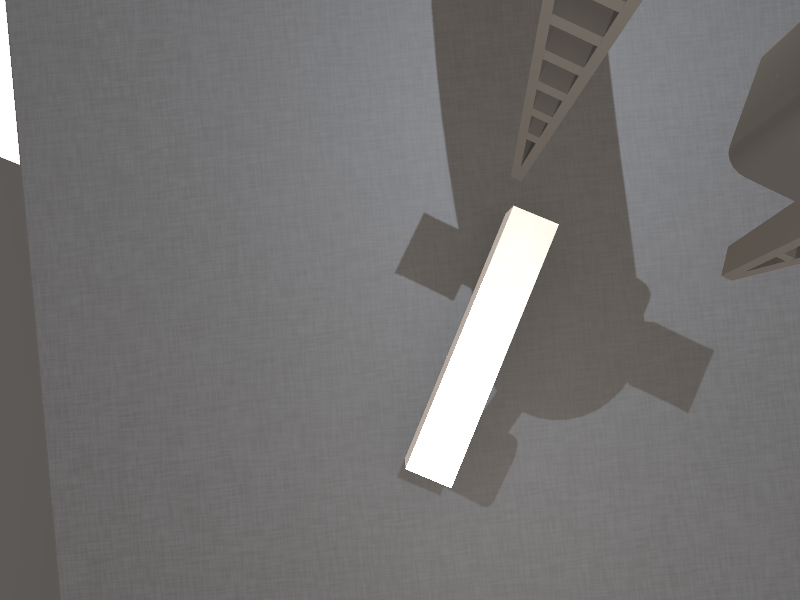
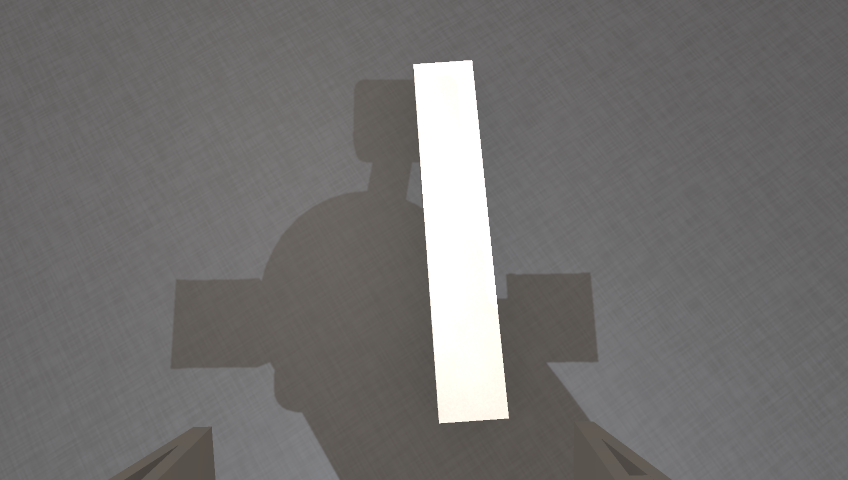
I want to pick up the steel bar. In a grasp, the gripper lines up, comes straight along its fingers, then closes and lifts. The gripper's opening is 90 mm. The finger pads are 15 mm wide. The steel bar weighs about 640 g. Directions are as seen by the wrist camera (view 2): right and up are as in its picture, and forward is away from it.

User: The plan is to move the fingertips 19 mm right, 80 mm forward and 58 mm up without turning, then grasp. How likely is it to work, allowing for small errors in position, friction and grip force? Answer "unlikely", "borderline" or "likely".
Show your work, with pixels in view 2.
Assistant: Open fingertips: (341, 230) and (560, 225)
Their height above the table: 15 mm
Way in: clear.
The fingers overlap it by 10 mm from their tips.
Width at the pads: 26 mm
Once gripped, the pads press on it head-on.
Weight: about 640 g
Center of mass: (455, 232)
The pads can hold that.
Answer: likely

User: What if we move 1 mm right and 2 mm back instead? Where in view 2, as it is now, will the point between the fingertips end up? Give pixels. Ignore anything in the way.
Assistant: (395, 455)
